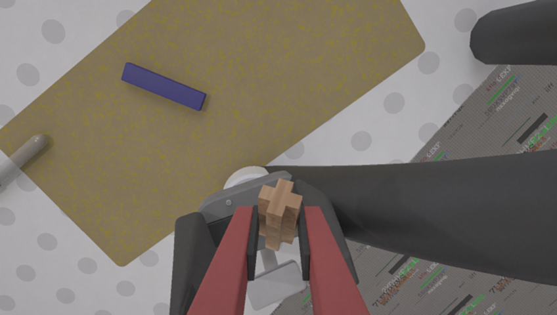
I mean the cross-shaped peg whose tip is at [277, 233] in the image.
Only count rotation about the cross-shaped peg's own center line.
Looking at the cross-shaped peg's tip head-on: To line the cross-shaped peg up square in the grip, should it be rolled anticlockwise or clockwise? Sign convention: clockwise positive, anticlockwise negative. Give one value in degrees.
17.5

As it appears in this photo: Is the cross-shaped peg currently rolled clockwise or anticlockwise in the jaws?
Clockwise
